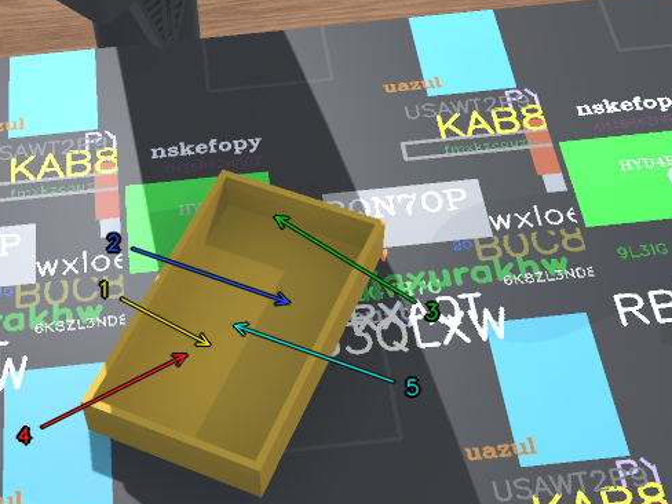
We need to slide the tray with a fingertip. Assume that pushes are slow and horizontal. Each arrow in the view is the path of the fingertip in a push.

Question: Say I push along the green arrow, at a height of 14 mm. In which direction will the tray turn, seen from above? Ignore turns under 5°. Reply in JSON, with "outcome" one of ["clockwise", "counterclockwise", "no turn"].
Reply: {"outcome": "counterclockwise"}
